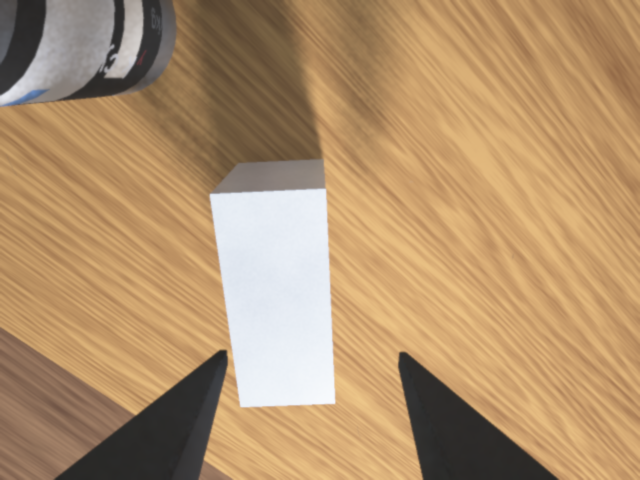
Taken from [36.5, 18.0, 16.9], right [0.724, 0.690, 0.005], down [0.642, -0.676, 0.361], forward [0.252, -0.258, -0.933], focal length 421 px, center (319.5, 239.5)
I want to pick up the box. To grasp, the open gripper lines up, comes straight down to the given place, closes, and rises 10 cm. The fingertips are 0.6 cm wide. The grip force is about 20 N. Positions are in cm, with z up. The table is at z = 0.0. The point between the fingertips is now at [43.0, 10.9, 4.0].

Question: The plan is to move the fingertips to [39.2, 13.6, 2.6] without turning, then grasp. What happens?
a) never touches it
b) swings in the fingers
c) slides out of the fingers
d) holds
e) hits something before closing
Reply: d

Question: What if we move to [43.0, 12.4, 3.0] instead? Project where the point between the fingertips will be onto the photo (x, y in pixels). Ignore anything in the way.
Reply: [340, 317]
